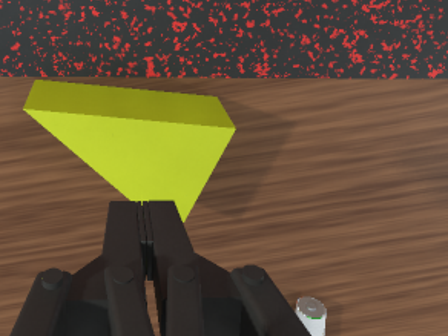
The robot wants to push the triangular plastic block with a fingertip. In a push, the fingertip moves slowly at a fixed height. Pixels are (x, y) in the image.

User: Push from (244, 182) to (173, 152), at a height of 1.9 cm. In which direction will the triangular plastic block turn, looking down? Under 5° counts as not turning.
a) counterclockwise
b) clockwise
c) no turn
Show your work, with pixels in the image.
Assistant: In the image, it goes mostly left.
The center of mass is at (142, 140).
The push's line passes through the center of mass.
Pushing left, through the center of mass, slides it with almost no turn.
Answer: c
